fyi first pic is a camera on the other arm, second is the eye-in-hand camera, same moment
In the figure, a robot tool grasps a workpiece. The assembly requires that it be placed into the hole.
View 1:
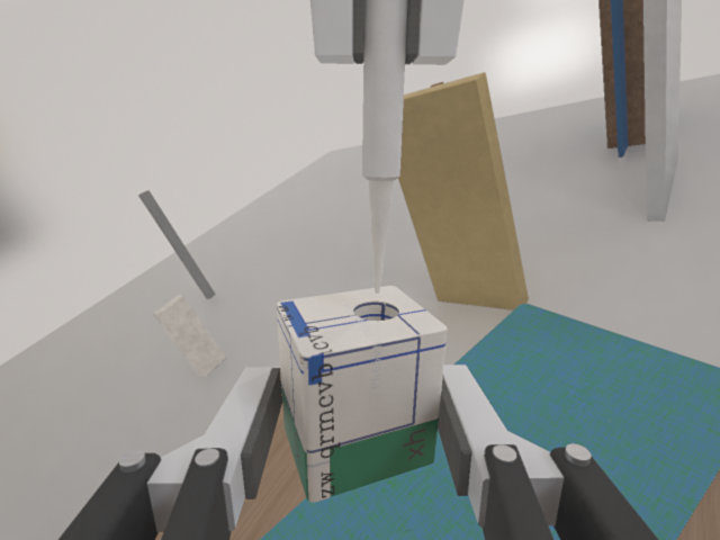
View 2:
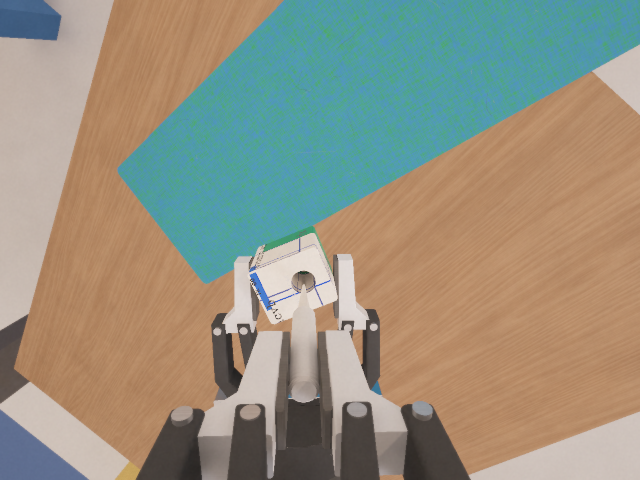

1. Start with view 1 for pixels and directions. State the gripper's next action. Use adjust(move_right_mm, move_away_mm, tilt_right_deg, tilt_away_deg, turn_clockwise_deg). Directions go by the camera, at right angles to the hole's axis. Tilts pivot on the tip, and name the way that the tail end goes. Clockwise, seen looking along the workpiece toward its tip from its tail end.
adjust(-0.1, -0.5, 0, 0, 0)
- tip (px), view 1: (377, 292)
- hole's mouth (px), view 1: (376, 310)
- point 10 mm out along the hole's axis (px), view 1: (377, 276)
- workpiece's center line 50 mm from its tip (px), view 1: (383, 90)
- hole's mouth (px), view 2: (303, 282)
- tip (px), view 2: (303, 285)
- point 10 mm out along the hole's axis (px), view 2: (303, 290)
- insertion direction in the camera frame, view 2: [-0.04, -0.28, 0.96]
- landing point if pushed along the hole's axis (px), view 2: (303, 281)
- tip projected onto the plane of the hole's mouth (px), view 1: (376, 309)
